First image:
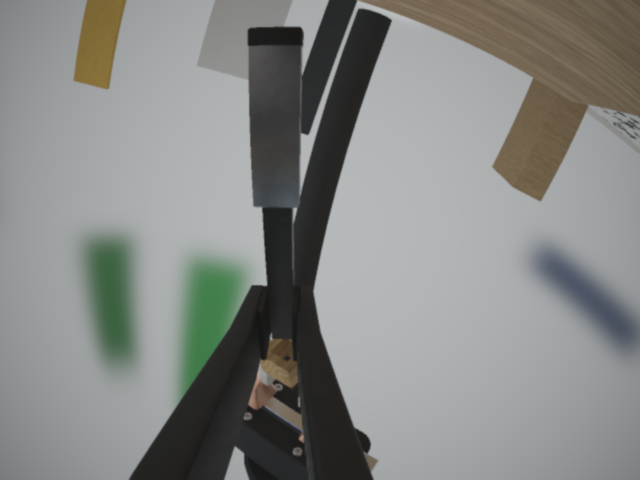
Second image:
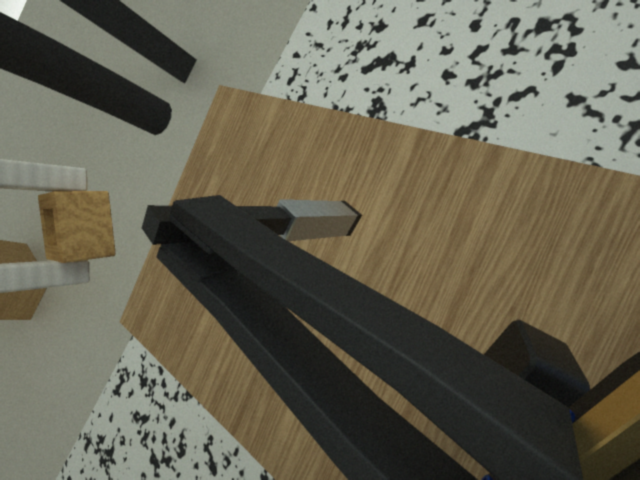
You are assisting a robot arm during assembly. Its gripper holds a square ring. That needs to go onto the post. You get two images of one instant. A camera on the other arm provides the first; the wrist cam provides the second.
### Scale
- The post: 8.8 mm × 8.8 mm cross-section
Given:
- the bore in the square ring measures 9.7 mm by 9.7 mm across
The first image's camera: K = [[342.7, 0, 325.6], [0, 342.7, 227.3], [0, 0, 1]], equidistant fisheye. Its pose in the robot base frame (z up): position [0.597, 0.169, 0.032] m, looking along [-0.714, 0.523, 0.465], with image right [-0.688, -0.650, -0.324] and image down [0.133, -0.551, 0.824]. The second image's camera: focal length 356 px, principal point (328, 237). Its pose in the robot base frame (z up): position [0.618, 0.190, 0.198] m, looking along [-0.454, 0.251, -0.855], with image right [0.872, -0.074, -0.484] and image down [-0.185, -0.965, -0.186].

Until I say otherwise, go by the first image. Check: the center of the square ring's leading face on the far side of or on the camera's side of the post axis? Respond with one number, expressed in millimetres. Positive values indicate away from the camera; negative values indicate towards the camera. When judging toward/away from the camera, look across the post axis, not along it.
1.6

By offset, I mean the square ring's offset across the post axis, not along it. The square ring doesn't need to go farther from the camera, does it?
No, it doesn't.

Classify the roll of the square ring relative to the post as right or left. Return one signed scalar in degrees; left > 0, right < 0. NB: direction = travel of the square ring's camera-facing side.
36

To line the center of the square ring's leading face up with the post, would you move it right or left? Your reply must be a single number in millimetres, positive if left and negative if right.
0.3
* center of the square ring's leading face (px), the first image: (285, 349)
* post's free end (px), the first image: (283, 331)
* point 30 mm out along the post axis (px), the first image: (286, 376)
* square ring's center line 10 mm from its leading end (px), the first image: (288, 364)
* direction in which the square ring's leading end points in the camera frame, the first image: [-0.02, -0.88, -0.48]
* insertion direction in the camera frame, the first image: [0.04, -0.88, -0.48]
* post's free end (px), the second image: (150, 225)
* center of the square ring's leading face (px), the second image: (101, 223)
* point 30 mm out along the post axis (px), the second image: (25, 229)
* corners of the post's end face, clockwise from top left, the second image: (147, 205), (159, 221), (152, 245), (141, 228)
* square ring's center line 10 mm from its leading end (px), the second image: (58, 226)
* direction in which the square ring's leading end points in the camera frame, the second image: [0.65, -0.11, 0.76]
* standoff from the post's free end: 13.0 mm
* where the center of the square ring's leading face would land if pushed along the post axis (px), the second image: (148, 222)
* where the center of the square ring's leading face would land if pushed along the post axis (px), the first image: (284, 328)

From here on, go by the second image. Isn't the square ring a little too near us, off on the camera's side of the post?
No

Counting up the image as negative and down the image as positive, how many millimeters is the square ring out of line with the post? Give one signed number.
-0.8 mm

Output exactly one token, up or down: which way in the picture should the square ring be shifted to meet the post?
down

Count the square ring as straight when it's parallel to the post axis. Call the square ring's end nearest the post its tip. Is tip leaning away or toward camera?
toward

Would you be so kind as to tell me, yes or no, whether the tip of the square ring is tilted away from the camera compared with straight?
No
